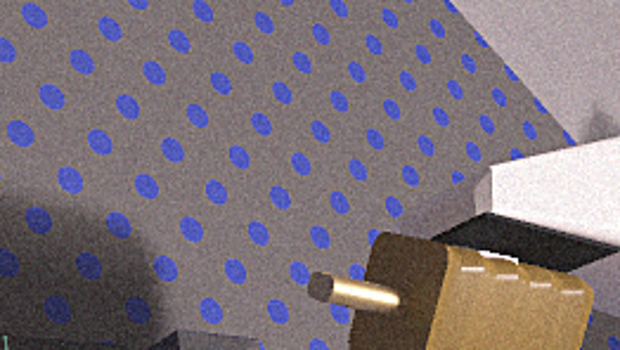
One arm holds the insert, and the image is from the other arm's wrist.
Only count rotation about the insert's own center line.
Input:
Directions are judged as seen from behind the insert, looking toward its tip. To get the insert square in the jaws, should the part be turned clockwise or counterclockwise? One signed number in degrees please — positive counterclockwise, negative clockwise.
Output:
-26
